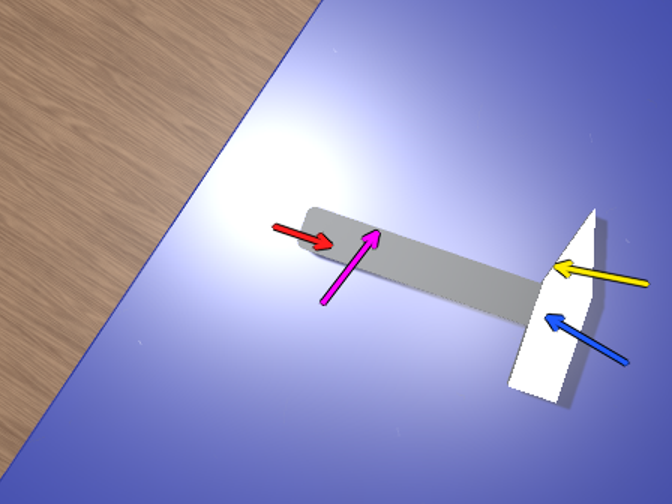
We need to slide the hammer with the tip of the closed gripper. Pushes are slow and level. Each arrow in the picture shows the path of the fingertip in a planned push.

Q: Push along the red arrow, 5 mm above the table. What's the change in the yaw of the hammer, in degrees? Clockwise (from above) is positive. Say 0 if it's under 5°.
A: 0
